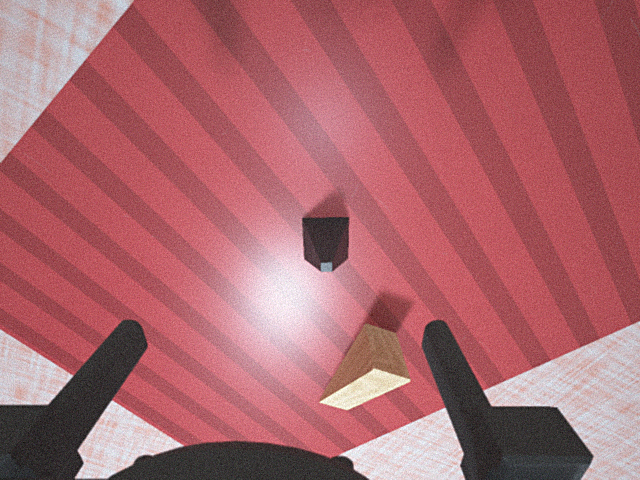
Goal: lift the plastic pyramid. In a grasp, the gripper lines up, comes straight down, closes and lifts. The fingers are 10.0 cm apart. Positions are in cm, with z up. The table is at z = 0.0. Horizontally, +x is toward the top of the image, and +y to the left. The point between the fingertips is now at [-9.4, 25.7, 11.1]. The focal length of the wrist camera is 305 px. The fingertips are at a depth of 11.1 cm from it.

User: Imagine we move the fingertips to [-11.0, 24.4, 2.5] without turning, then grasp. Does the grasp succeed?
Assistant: Yes

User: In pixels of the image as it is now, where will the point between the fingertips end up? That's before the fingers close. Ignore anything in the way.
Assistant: [321, 258]

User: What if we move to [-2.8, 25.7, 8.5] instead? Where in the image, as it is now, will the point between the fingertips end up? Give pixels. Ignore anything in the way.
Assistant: [283, 135]

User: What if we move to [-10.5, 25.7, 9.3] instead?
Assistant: [290, 323]

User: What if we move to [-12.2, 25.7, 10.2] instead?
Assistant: [290, 368]

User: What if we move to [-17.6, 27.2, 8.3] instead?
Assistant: [270, 409]
